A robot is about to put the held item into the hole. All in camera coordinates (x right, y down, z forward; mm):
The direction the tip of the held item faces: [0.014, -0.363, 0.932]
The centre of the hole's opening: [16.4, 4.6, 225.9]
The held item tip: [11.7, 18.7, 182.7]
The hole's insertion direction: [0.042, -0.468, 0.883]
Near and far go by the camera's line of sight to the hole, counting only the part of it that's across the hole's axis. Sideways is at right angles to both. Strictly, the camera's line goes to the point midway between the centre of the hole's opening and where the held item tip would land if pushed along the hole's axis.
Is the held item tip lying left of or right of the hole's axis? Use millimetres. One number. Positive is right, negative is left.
-2

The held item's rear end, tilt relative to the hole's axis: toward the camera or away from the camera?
toward

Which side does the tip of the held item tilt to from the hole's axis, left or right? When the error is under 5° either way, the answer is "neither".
neither

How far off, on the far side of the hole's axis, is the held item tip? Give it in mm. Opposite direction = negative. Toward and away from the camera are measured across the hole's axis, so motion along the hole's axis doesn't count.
-8
